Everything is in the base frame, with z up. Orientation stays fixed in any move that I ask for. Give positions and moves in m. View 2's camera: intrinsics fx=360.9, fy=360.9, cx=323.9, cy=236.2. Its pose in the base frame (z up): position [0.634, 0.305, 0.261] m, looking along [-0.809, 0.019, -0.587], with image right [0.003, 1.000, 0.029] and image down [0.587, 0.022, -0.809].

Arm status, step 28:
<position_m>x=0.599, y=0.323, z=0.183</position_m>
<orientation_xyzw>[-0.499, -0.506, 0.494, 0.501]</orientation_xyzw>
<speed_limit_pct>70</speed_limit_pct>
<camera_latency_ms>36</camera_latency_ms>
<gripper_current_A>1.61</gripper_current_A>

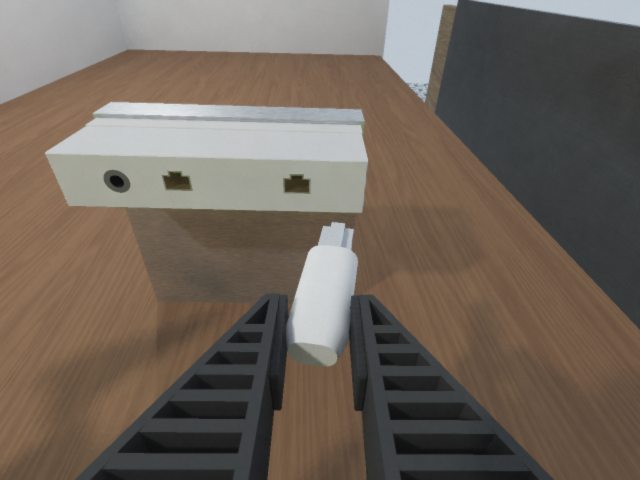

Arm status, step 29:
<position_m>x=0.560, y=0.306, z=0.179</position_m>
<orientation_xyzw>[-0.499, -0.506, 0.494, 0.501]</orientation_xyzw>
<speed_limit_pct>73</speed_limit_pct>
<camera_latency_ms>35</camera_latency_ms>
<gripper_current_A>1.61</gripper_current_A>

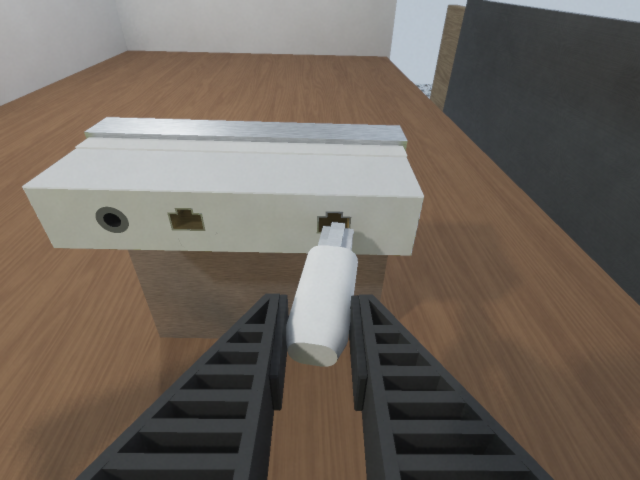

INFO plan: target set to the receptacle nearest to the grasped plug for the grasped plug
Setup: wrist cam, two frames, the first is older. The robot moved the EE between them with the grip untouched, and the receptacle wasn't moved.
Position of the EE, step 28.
x=0.599, y=0.323, z=0.183
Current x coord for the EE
0.560 m
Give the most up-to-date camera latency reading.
35 ms
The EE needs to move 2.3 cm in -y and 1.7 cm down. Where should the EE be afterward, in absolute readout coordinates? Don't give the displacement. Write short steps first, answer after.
Now at x=0.560, y=0.306, z=0.179
Move by x=0.000, y=-0.023, z=-0.017
x: 0.560 + 0.000 = 0.560
y: 0.306 - 0.023 = 0.283
z: 0.179 - 0.017 = 0.162
=> x=0.560, y=0.283, z=0.162
